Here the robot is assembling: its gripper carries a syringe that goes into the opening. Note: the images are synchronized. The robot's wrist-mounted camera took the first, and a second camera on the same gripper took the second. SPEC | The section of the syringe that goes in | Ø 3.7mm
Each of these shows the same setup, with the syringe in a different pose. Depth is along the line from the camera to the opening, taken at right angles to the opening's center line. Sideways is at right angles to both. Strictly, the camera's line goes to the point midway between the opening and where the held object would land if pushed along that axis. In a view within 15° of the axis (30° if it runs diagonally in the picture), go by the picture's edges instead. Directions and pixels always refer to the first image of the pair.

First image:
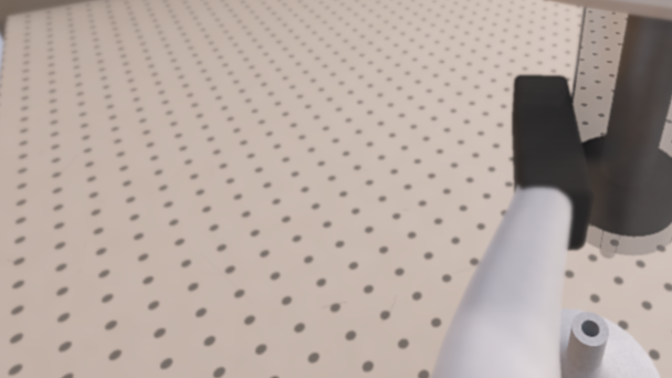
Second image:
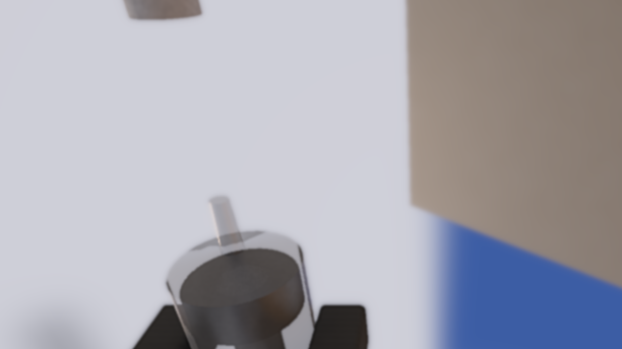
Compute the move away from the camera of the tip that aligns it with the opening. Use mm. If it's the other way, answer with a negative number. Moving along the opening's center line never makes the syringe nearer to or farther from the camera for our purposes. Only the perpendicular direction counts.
0.0
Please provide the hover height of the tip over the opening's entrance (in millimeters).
25.5 mm

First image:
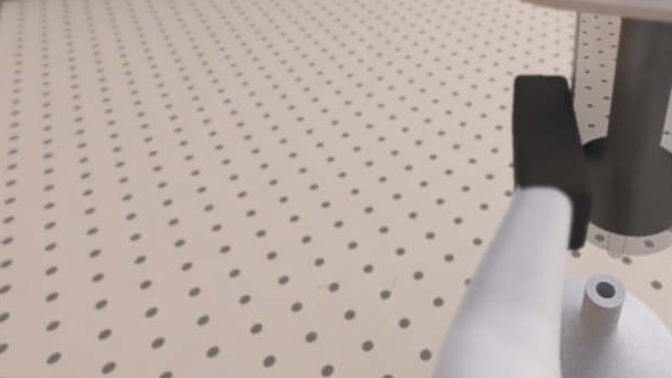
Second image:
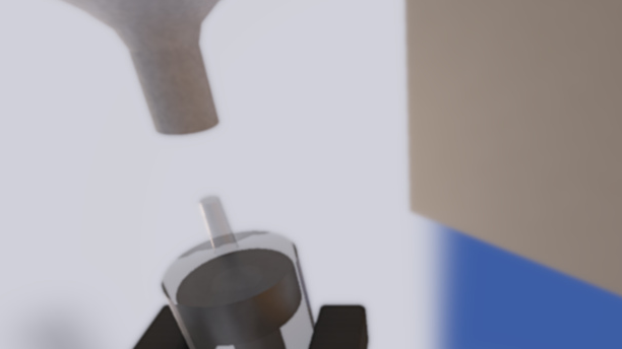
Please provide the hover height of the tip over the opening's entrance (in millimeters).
11.7 mm

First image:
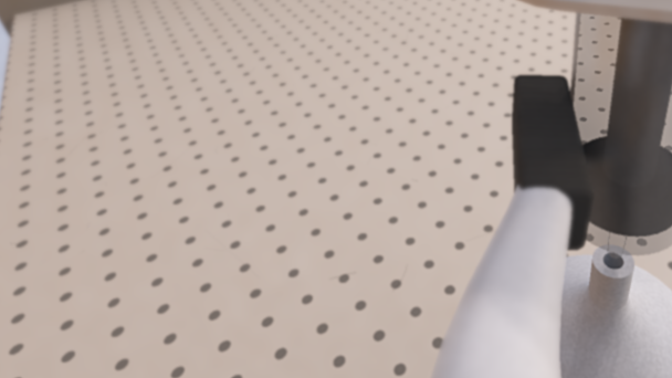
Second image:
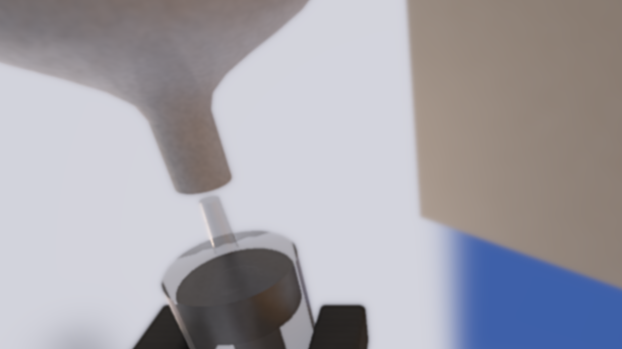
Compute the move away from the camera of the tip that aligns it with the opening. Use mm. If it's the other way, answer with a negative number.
+0.2
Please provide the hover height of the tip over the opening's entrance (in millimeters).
2.8 mm

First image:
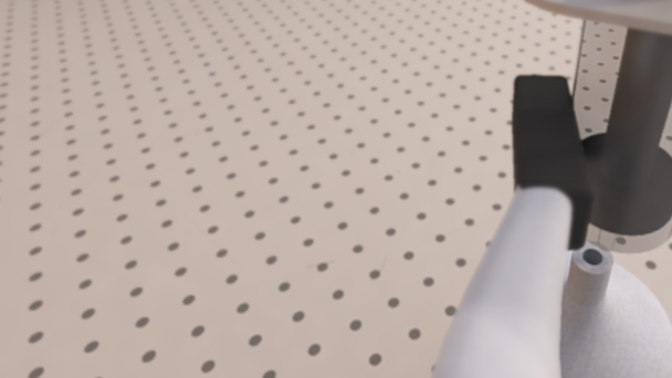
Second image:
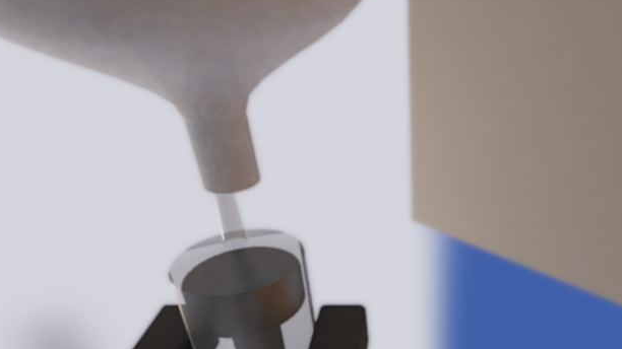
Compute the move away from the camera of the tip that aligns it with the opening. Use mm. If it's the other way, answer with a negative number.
-1.9
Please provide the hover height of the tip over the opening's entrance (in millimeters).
2.2 mm

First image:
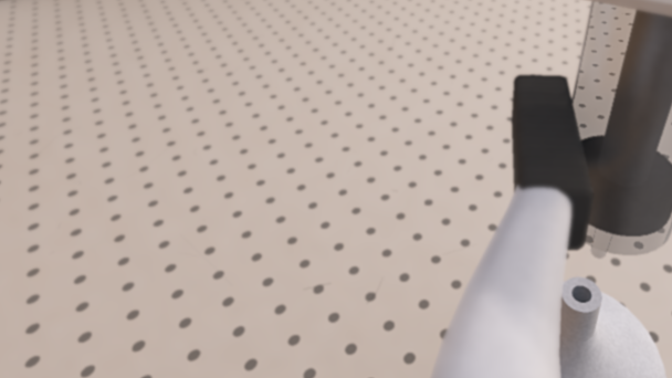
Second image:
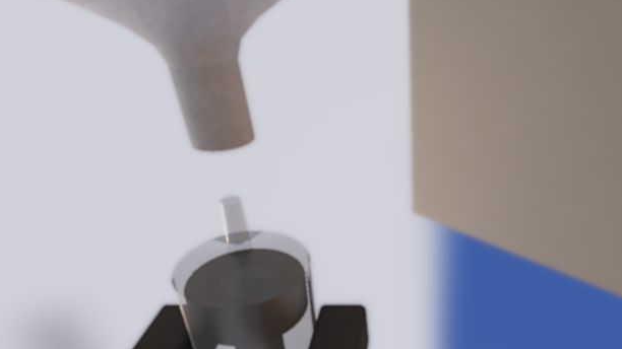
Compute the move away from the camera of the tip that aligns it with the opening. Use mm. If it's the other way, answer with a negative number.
-2.7
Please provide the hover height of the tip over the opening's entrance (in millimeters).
10.4 mm
